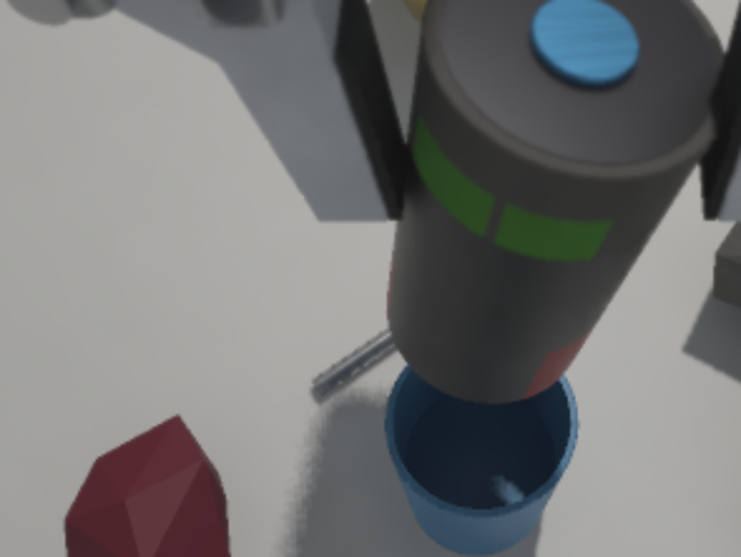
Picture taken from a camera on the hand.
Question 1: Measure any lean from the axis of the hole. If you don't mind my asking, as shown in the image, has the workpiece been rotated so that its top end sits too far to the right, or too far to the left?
Its top end sits 8° too far to the right.

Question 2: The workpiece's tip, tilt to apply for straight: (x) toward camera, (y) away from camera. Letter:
y

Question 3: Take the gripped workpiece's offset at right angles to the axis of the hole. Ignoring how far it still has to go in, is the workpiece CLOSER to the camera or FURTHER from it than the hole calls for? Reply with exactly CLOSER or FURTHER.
FURTHER
